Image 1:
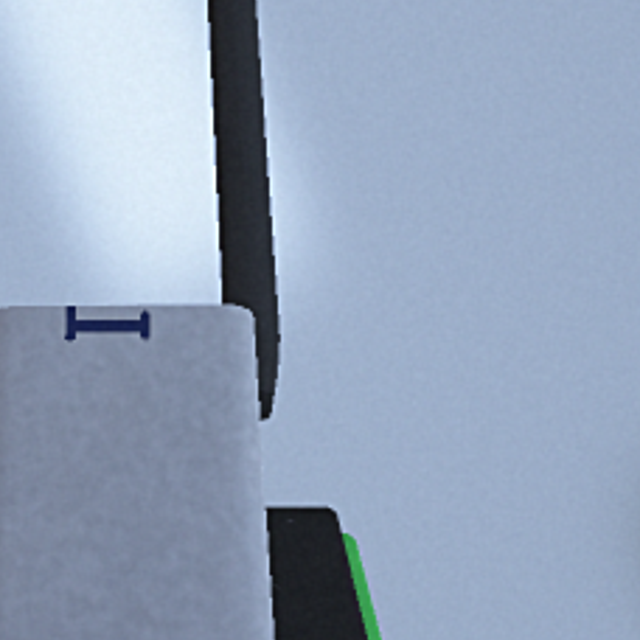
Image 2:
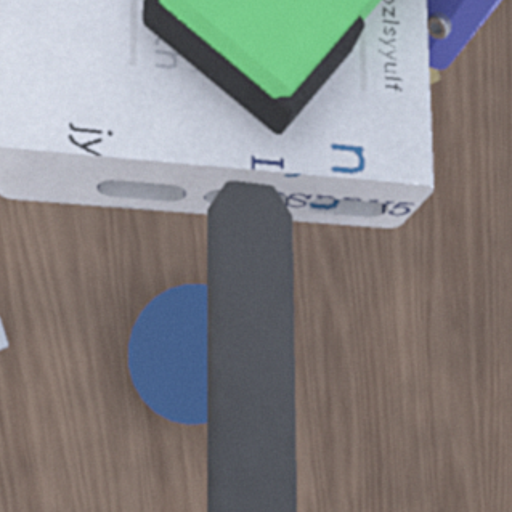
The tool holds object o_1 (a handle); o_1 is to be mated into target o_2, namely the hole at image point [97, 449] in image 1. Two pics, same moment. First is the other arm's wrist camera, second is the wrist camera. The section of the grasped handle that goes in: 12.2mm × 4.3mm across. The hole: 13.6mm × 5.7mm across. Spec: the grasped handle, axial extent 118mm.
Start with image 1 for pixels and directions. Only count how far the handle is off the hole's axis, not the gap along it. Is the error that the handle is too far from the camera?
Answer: Yes

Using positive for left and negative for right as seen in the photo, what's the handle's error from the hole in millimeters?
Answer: -12.2 mm

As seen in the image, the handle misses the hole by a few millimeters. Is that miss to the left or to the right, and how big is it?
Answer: To the right, 12.2 mm
